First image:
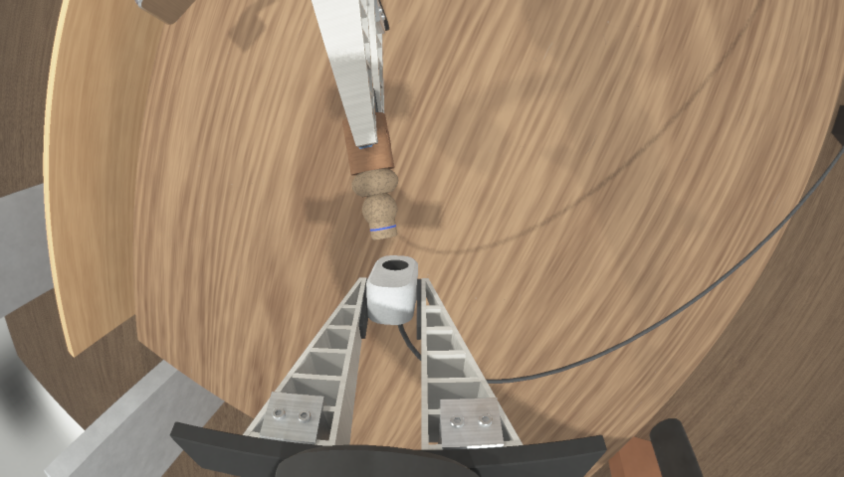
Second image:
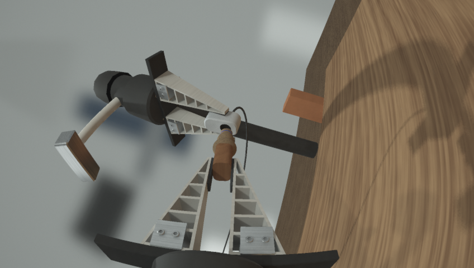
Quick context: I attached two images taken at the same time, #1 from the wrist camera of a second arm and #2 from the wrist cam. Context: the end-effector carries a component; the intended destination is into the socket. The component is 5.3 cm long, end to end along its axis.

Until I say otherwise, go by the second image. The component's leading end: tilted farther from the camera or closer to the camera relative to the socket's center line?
Farther
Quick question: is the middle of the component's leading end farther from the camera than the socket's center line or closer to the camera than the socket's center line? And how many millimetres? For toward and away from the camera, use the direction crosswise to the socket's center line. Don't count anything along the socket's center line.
6 mm closer
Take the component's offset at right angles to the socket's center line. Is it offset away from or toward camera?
Toward
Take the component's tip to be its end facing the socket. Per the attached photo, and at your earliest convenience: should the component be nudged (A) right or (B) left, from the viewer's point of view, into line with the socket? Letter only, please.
B
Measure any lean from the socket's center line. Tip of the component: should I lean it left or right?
Right.
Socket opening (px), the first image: [395, 264]
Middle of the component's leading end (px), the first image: [384, 237]
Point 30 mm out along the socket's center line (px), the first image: [395, 197]
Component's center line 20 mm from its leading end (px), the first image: [376, 191]
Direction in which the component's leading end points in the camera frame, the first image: [0.17, 0.98, 0.10]
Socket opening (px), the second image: [225, 128]
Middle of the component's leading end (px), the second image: [226, 133]
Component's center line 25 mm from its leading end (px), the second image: [224, 149]
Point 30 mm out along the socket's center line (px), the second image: [216, 150]
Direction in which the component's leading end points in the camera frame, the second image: [0.03, -0.54, 0.84]
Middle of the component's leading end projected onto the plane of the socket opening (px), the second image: [229, 125]
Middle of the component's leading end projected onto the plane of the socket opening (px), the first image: [385, 260]
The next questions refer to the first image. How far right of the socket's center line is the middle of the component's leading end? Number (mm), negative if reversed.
-4
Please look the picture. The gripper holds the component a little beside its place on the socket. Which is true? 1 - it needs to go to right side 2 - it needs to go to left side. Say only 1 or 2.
1
